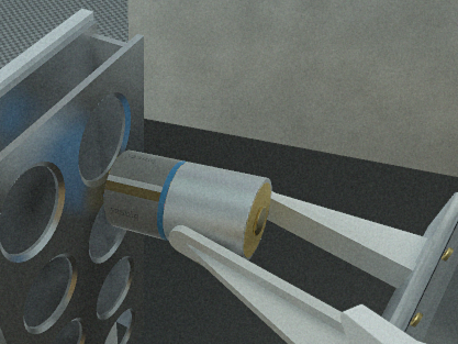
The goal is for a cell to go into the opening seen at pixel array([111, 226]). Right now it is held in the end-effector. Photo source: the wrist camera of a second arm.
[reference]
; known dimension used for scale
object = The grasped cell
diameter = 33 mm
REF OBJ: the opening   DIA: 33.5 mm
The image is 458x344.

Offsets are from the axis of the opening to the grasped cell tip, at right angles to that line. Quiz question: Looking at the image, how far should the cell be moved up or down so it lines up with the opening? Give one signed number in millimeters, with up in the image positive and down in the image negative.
-17.1 mm

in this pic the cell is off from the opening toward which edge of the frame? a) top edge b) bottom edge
a

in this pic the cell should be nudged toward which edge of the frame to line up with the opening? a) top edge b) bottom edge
b

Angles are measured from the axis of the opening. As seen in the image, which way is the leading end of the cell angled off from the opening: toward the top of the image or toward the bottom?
bottom

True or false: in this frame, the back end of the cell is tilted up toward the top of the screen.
True

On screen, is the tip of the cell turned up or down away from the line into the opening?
down

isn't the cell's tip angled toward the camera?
no

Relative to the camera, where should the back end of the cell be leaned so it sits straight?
Away from the camera

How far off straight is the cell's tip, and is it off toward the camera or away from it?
3°, away from the camera

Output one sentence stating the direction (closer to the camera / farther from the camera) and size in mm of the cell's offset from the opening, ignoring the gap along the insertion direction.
The cell is 13.3 mm closer to the camera.
